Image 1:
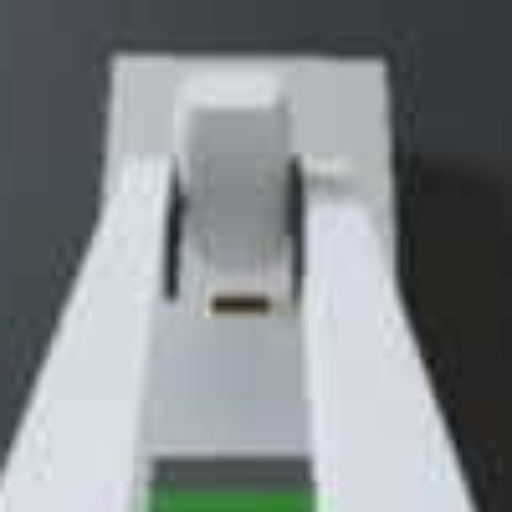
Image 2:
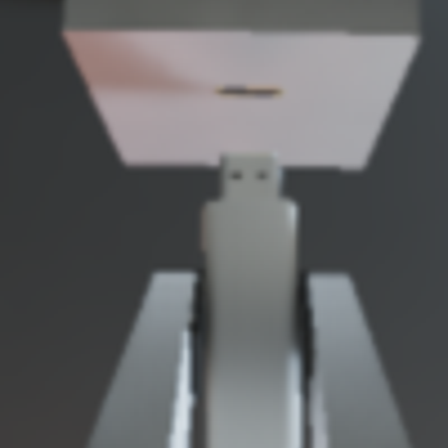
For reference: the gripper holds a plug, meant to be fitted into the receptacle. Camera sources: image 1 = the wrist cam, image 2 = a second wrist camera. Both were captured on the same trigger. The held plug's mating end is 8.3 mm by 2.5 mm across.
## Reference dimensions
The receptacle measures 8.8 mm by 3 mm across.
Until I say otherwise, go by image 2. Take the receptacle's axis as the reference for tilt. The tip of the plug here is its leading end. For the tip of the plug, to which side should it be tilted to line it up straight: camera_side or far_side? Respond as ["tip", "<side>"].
["tip", "far_side"]

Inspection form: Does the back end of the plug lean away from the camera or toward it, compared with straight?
The back end leans 2.4° away from the camera.

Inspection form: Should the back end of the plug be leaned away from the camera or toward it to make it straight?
The back end should be leaned 2.4° toward the camera.

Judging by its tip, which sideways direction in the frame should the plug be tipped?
Right

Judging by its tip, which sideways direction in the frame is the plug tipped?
Left

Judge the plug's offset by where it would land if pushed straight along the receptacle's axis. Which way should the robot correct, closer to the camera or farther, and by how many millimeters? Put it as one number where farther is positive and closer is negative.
-2 mm

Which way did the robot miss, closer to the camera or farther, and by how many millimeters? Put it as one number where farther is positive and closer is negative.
+2 mm

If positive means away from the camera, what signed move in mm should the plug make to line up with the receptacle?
-2 mm
